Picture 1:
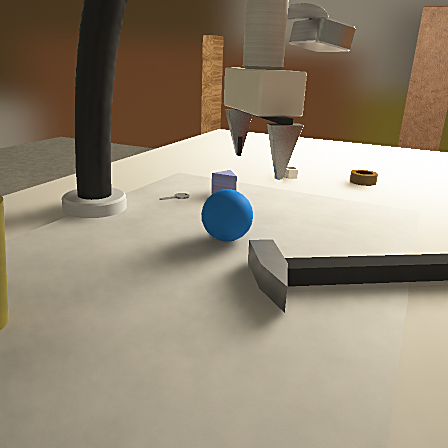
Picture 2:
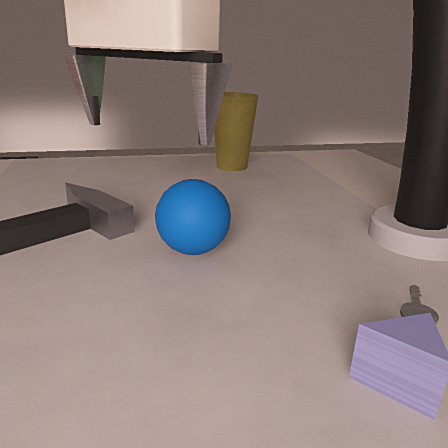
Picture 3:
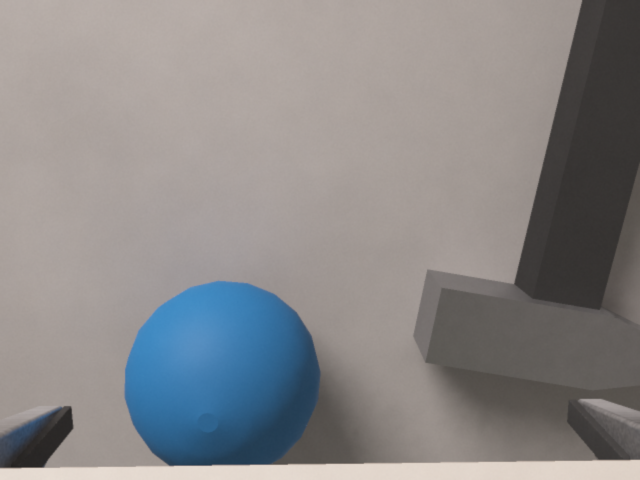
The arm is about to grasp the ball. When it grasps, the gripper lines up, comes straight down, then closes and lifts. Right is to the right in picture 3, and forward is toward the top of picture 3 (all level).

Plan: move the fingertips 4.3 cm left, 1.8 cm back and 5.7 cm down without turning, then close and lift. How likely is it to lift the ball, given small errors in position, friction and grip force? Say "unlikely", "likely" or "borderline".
borderline

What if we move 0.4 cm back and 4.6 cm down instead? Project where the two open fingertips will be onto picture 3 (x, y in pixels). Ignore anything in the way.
[136, 355] and [502, 350]
